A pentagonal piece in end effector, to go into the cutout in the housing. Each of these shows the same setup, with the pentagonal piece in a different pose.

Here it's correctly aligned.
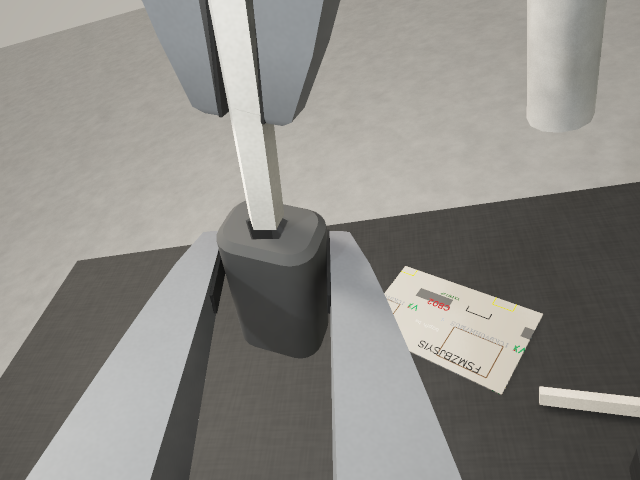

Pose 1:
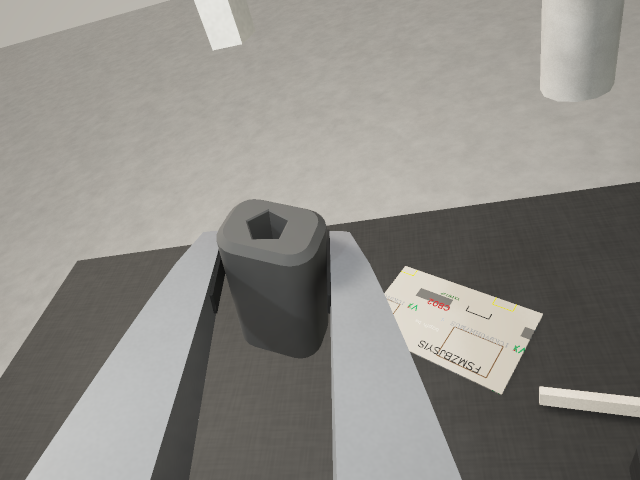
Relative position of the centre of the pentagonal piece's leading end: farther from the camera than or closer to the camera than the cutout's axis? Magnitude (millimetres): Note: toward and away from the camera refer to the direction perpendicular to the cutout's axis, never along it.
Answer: 1.3 mm farther

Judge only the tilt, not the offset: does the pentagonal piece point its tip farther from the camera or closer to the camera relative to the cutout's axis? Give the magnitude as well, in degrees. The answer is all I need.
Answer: 6° closer

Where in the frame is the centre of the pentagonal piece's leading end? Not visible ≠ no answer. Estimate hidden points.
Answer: (231, 39)

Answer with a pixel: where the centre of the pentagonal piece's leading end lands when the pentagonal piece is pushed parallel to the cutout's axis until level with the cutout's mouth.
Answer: (261, 222)

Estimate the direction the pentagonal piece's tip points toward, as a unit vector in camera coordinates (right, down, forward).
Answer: [0.22, 0.72, 0.66]

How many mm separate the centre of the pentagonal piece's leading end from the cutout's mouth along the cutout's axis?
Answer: 44.2 mm

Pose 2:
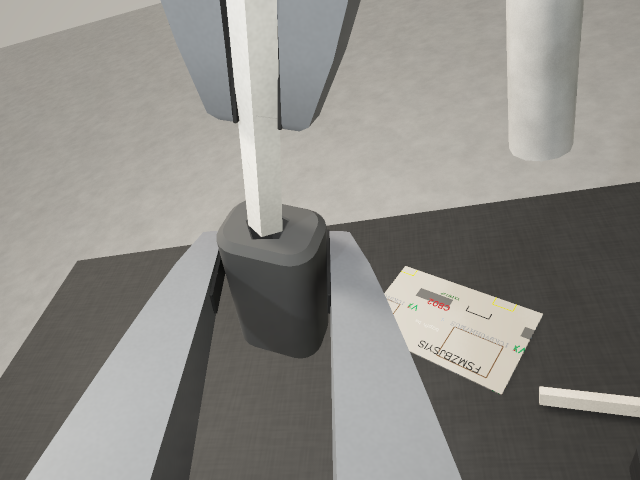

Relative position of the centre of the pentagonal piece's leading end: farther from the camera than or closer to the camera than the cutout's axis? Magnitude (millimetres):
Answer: 0.0 mm

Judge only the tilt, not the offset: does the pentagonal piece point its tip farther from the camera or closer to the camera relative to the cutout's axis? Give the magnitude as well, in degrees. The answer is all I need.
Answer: 0°

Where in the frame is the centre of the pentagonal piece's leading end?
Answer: (266, 224)

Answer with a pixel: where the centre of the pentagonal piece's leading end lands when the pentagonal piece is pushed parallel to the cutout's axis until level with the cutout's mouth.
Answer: (267, 225)

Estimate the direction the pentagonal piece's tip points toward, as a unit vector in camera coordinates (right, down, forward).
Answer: [-0.04, 0.70, 0.72]

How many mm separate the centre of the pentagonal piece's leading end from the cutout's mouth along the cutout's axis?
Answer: 0.4 mm

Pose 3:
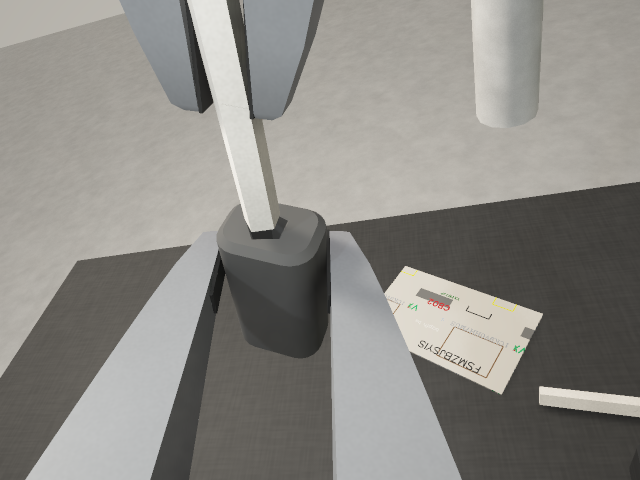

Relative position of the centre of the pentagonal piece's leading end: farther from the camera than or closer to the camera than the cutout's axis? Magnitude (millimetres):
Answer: 1.3 mm closer

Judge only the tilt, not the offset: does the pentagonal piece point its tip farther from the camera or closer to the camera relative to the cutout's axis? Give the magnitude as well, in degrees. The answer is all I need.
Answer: 3° closer

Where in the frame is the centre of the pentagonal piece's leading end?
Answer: (262, 220)

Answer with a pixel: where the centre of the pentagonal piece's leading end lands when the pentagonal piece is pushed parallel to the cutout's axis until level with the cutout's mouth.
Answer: (264, 229)

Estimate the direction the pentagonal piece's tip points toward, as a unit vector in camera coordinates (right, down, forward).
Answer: [0.08, 0.72, 0.69]

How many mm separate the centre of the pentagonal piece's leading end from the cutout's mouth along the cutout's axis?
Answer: 3.2 mm
